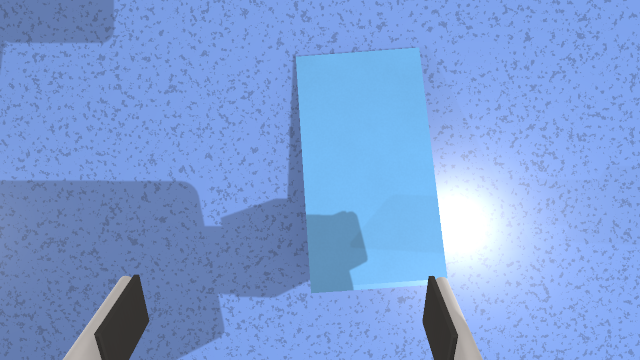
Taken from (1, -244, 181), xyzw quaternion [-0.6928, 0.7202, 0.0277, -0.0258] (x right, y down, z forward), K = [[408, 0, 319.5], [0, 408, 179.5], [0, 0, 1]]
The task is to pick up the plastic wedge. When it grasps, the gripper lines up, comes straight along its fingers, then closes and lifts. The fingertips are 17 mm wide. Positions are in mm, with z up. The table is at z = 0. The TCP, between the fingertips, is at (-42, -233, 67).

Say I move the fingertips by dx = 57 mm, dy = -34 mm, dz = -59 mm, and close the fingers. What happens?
It's held firmly, and lifts cleanly.
